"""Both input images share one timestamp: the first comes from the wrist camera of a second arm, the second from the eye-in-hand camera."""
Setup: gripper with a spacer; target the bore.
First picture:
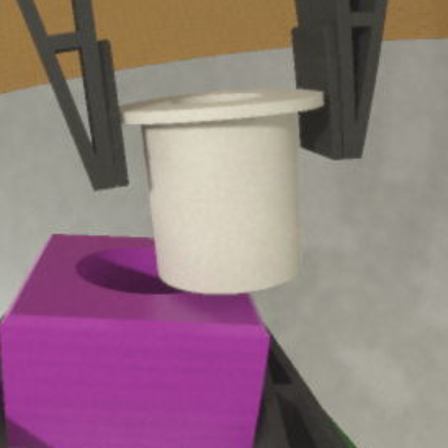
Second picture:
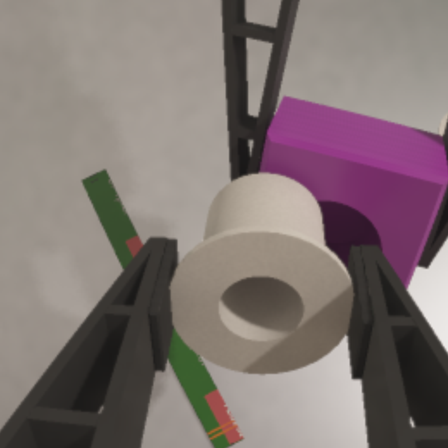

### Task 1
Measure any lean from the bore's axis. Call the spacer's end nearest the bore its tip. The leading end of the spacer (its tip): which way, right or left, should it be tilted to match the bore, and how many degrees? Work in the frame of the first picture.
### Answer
Left, 9°
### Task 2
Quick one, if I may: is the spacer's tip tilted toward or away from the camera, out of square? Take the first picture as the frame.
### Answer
Away
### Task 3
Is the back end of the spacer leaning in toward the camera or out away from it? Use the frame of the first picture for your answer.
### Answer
toward
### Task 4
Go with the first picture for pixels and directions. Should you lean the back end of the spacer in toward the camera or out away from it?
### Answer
away
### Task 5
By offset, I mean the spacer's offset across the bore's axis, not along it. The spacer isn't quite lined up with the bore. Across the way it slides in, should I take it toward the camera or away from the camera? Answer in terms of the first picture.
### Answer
away
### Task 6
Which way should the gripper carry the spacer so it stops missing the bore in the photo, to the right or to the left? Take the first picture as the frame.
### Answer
It should carry it to the left.
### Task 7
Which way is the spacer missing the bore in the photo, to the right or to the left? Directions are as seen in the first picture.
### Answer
It's missing it to the right.
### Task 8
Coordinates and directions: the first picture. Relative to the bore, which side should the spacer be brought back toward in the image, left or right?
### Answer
Left
